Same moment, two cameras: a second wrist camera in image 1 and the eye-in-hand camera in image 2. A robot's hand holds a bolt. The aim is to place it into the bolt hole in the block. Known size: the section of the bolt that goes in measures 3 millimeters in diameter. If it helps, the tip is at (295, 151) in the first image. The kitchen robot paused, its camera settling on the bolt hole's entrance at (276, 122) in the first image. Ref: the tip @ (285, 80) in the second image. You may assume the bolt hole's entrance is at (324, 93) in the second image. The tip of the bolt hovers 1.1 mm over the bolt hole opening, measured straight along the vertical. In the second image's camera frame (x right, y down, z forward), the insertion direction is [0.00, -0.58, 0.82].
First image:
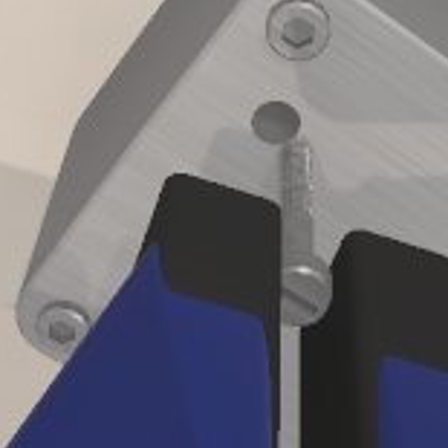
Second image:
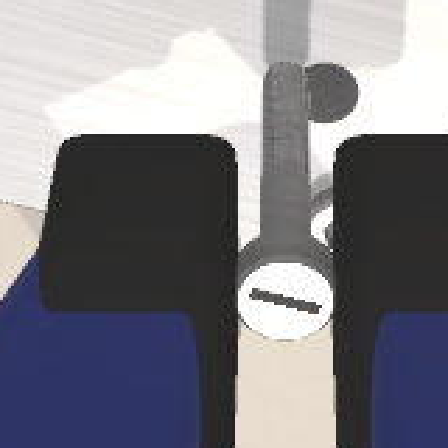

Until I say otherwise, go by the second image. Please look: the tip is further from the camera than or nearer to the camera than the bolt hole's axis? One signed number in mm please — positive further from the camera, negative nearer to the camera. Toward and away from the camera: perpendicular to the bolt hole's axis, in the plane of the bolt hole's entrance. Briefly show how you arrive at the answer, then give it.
The second image: tip at (285, 80), bolt hole at (324, 93)
The first image: tip at (295, 151), bolt hole at (276, 122)
Let g be the gap along the axis, d the offset away from the second image's camera, and s the offset to the right in the second image
s ≈ -2.5 mm
In the second image it looks -0.9 mm out along the axis: 0.5 g + 0.87 d + 0.02 s = -0.9
In the first image it looks 2.6 mm out along the axis: 0.46 g - 0.85 d - 0.27 s = 2.6
Solving: g = 1.2 mm, d = -1.6 mm
Answer: -1.6
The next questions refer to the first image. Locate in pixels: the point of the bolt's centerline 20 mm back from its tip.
(296, 270)
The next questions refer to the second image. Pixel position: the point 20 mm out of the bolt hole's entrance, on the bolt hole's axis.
(330, 271)
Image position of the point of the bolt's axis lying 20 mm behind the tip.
(285, 259)
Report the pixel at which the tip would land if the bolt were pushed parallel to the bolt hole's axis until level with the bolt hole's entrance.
(285, 71)
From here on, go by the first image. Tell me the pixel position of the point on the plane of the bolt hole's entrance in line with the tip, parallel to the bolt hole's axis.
(295, 145)
